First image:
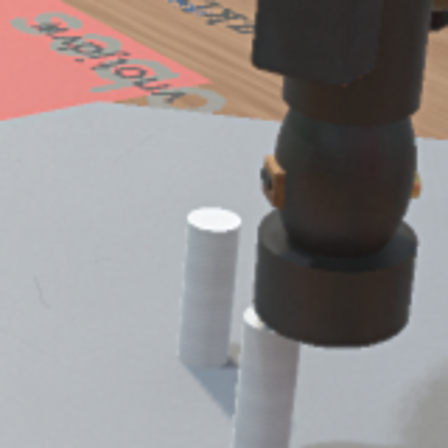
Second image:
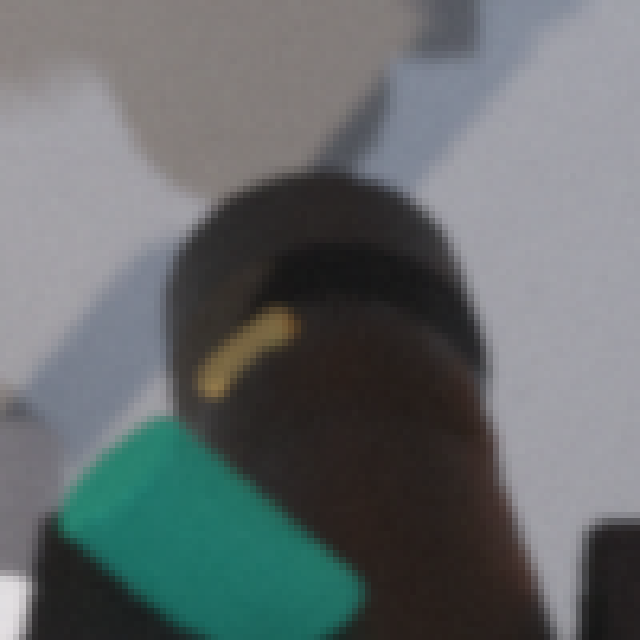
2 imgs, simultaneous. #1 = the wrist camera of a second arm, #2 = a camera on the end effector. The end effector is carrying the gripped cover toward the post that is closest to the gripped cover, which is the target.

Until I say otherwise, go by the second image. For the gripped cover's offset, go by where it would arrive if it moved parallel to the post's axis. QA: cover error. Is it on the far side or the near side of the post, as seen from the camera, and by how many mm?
Near side, 5.7 mm

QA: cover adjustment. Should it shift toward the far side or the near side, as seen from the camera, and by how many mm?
Far side, 5.7 mm

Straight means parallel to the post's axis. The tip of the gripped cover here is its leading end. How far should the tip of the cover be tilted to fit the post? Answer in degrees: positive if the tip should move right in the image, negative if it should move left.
+3°

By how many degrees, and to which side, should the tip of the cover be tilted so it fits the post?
3° to the right
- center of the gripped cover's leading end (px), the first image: [330, 310]
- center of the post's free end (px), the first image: [273, 317]
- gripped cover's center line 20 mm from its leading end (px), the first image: [347, 129]
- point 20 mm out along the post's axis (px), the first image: [292, 136]
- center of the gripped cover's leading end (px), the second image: [314, 303]
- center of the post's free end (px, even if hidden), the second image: [326, 376]
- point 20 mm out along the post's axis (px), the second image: [348, 583]
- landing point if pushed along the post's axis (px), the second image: [312, 283]
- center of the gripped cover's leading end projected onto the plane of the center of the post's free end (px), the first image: [327, 330]

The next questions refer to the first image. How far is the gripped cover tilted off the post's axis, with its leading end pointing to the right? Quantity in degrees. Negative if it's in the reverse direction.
1
